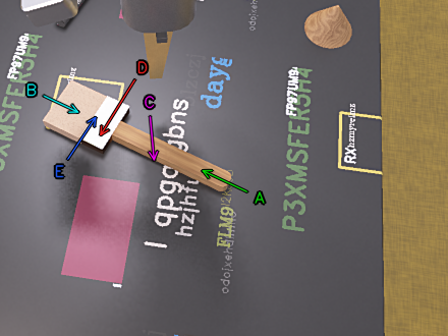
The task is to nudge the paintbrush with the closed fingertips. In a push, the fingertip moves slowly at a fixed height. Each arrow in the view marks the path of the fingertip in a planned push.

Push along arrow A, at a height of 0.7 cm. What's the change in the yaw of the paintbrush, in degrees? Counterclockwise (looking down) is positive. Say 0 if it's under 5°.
0
